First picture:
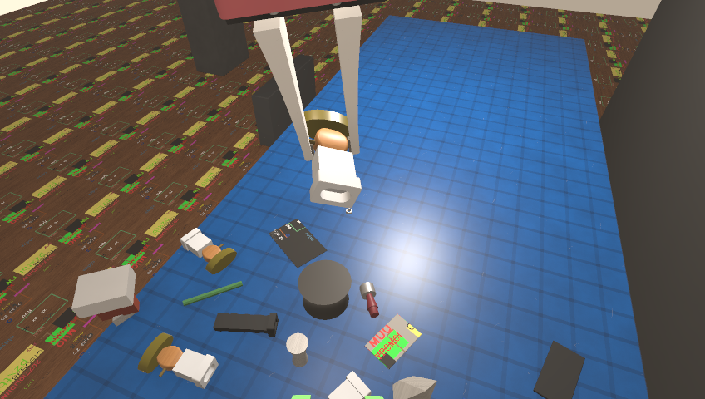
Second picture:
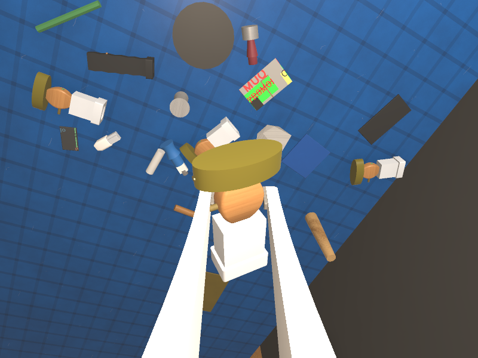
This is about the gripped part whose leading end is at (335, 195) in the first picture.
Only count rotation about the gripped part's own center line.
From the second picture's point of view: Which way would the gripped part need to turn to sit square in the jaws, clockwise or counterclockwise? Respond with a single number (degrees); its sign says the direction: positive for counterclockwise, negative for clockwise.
-26
